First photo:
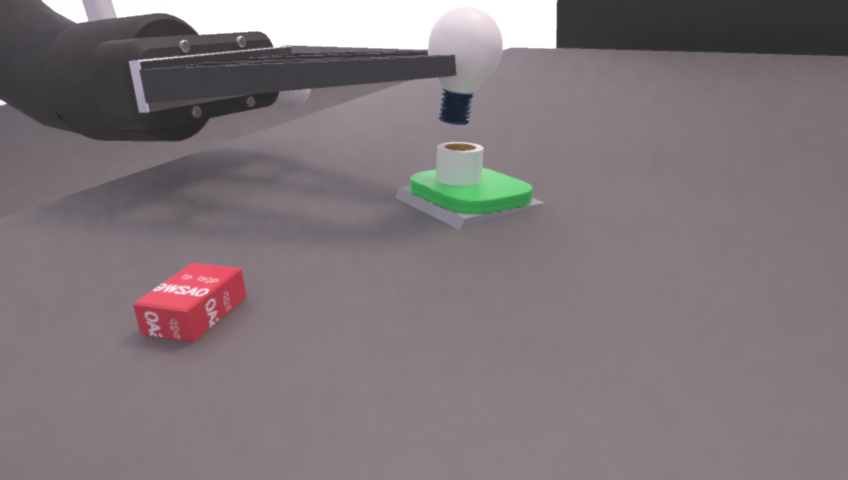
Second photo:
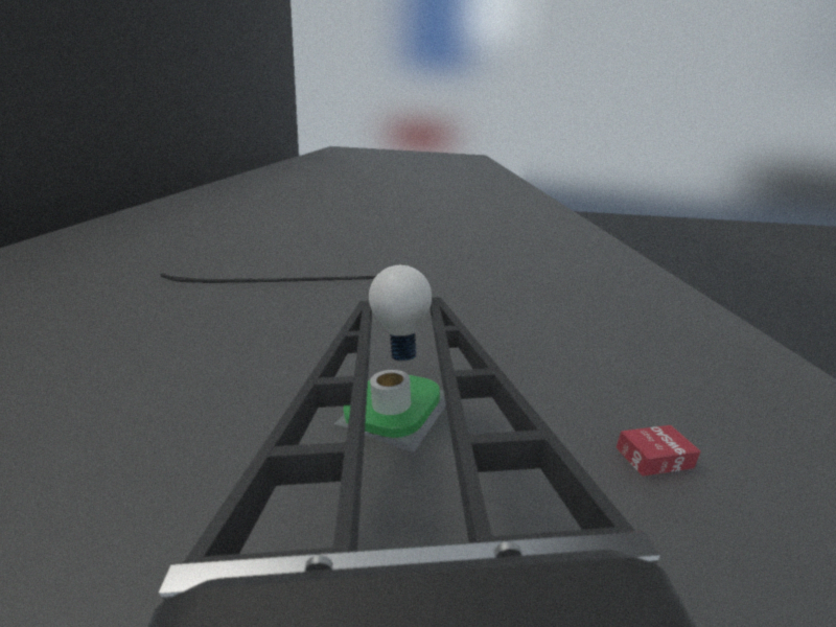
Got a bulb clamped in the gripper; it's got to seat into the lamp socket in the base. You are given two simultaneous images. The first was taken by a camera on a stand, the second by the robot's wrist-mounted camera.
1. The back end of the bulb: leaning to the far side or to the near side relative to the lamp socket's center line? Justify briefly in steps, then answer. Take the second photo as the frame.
Leading end at (403, 356)
30 mm back along its center line: (400, 291)
If it were straight, that would be at (400, 294)
The difference has a component of 2.9 px to the far side
At about 0.76 px/mm, that's 2.9 / 0.76 = 3.8 mm
Its back end leans asin(3.8 / 30) = 7° that way, so its leading end points to the near side
=> far side
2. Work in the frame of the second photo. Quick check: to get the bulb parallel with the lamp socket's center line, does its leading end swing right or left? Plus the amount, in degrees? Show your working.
Leading end at (403, 356)
30 mm back along its center line: (400, 291)
If it were straight, that would be at (400, 294)
The difference has a component of 0.1 px left
At about 2.33 px/mm, that's 0.1 / 2.33 = 0.0 mm
Its back end leans asin(0.0 / 30) = 0° that way
=> 0 deg
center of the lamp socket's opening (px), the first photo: (460, 147)
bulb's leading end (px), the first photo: (453, 121)
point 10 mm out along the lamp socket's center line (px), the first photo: (461, 121)
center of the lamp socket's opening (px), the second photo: (390, 379)
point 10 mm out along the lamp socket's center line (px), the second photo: (388, 360)
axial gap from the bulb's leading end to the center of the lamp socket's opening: 11.2 mm
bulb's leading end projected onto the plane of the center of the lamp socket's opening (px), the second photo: (405, 378)
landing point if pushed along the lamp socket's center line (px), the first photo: (452, 150)
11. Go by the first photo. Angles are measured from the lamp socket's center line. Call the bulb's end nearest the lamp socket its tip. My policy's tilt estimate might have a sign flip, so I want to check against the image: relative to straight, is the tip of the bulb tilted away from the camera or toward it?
The tip is tilted away from the camera.
